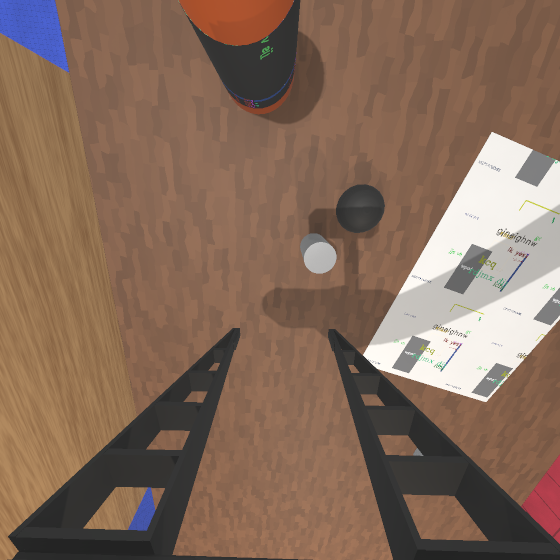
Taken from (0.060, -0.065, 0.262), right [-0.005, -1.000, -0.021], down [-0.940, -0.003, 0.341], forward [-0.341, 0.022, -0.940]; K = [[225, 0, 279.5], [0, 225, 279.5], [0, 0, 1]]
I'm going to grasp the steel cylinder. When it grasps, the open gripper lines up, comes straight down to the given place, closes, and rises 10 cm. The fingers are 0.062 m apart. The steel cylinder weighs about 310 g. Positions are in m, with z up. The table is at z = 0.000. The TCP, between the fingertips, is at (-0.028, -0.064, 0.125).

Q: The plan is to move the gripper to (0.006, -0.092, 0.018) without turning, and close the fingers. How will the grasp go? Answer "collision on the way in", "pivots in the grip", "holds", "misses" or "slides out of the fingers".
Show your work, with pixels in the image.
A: Open fingertips: (281, 251) and (337, 251)
Their height above the table: 0.018 m
Way in: clear.
The fingers overlap it by 0.038 m from their tips.
Width at the pads: 0.030 m
Once gripped, the pads press on it head-on.
Weight: about 310 g
Center of mass: (316, 251), 0.002 m horizontally from the middle of where it's gripped
The pads can hold that.
Answer: holds
